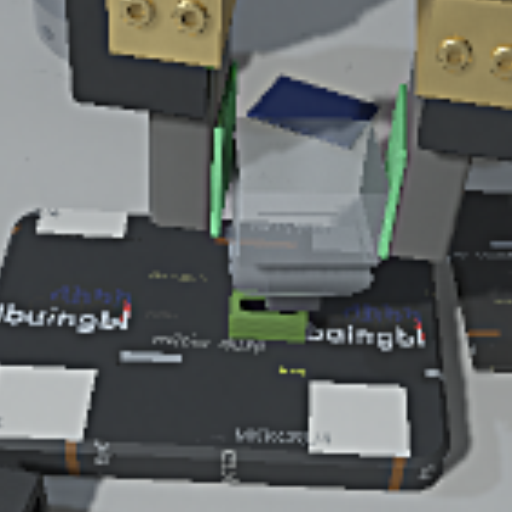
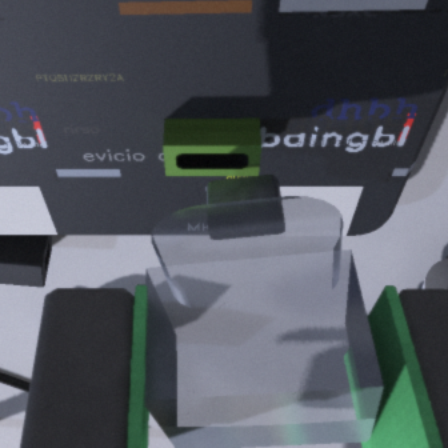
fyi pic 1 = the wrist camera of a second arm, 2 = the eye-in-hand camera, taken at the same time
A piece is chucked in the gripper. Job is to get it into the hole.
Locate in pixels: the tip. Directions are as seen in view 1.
(293, 304)
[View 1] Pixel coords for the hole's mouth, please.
(268, 305)
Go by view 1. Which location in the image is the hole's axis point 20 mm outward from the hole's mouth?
(272, 232)
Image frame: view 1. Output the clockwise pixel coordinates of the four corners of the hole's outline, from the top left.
(240, 297), (297, 300), (297, 314), (239, 311)
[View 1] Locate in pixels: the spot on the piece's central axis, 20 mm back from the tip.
(301, 229)
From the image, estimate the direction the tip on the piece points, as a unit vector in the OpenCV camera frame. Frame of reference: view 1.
[-0.12, 0.66, 0.74]
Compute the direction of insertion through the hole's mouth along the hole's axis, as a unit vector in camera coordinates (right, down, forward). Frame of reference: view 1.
[-0.09, 0.65, 0.75]
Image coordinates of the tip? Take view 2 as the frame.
(242, 184)
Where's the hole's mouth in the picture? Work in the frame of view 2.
(212, 161)
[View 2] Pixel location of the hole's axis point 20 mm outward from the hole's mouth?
(213, 267)
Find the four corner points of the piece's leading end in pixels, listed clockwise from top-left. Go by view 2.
(206, 181), (276, 173), (277, 187), (210, 194)
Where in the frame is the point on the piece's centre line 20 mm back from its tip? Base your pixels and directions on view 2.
(252, 293)
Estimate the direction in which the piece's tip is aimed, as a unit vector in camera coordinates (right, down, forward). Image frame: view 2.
[0.00, -0.74, 0.67]
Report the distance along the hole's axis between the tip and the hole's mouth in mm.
3.1 mm
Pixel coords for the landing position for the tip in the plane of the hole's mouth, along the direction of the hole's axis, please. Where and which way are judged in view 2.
(241, 170)
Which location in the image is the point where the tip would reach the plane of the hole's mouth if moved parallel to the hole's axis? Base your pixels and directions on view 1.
(292, 315)
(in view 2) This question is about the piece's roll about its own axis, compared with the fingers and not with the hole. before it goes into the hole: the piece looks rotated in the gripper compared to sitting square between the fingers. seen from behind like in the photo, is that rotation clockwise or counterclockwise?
counterclockwise
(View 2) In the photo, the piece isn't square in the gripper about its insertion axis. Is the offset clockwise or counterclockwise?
Counterclockwise
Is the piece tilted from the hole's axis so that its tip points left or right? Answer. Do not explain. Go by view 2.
left
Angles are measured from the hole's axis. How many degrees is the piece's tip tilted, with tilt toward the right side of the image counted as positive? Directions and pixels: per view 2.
-2°
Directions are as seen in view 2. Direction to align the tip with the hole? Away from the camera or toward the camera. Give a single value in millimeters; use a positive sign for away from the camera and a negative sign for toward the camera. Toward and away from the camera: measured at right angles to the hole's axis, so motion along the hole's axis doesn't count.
-2.7
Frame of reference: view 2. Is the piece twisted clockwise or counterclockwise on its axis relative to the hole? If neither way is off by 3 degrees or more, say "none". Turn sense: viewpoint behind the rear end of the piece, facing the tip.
counterclockwise
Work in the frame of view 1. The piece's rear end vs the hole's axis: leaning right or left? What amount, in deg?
2 degrees right
